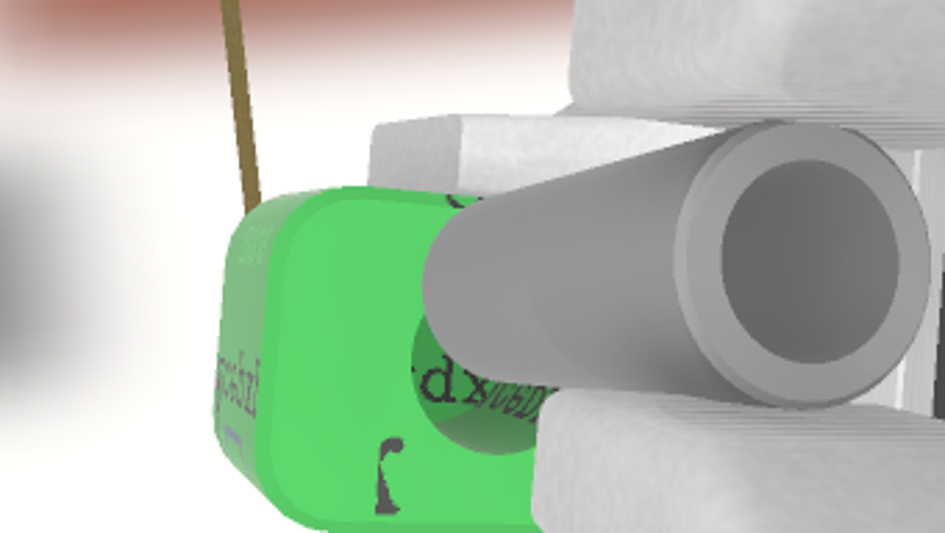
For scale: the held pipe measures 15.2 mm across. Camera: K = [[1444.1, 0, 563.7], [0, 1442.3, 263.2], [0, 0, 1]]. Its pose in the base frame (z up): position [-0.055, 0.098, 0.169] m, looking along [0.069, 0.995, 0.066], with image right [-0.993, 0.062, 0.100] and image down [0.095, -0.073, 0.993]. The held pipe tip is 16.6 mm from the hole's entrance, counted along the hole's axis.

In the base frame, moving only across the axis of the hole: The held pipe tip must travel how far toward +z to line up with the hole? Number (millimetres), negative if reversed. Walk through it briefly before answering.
Move toward the bottom of the picture ≈ 6.3 mm, along [0.27, -0.13, 0.95]
Move away from the viewer ≈ 6.2 mm, along [-0.86, 0.40, 0.30]
z: 6.3 × 0.95 + 6.2 × 0.3 = 7.8 mm
Answer: +7.8

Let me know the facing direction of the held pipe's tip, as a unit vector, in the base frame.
[0.43, 0.90, 0.07]

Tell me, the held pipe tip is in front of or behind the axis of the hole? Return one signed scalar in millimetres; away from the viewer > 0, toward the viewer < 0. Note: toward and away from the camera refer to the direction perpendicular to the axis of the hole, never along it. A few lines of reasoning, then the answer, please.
Tip at x=512, y=288, hole at x=502, y=360
Gap along the axis ≈ 16.6 mm
Pushed straight in, it lands at x=452, y=281
Its miss has a component of 64.0 px toward the viewer
Scale that way ≈ 10.33 px/mm
Offset = 64.0 / 10.33 = 6.2 mm
Answer: -6.2

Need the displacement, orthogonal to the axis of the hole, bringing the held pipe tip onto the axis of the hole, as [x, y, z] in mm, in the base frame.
[-3.7, 1.7, 7.9]

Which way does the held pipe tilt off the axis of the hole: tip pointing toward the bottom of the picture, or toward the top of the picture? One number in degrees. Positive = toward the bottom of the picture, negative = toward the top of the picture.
+4

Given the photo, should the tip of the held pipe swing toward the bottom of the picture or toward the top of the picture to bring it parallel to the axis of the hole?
Up

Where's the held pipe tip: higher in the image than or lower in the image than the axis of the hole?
Higher

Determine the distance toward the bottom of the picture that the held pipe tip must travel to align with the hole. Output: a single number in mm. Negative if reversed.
+6.3

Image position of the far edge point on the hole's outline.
x=588, y=375

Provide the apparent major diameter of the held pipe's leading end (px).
188 px

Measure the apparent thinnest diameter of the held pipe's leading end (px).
177 px

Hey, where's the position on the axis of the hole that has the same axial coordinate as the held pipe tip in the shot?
x=568, y=377
